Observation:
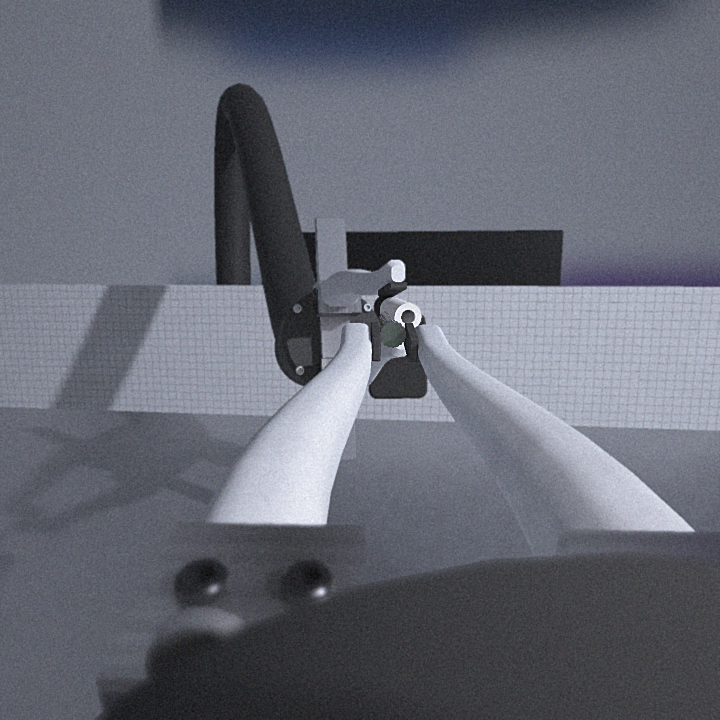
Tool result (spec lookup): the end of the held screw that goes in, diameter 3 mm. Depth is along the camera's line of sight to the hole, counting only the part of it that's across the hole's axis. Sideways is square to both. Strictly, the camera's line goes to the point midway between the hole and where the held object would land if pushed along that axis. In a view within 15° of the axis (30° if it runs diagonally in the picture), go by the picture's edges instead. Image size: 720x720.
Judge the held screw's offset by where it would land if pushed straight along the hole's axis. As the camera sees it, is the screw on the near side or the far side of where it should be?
the near side

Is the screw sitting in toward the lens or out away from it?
in

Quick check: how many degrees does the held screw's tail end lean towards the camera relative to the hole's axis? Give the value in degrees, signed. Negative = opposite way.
8

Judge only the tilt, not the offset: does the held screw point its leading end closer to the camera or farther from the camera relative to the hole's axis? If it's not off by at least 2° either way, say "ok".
farther

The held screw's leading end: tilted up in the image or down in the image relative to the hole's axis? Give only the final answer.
up

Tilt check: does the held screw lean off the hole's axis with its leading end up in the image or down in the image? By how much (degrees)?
7° up
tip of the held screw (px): (383, 315)
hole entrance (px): (408, 317)
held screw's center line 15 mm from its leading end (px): (388, 325)
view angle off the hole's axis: 20°
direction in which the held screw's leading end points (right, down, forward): [-0.05, -0.28, 0.96]
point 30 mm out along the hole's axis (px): (443, 333)

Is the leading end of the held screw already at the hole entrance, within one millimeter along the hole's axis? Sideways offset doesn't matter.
yes
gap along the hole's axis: 0.4 mm
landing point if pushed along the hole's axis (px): (383, 315)
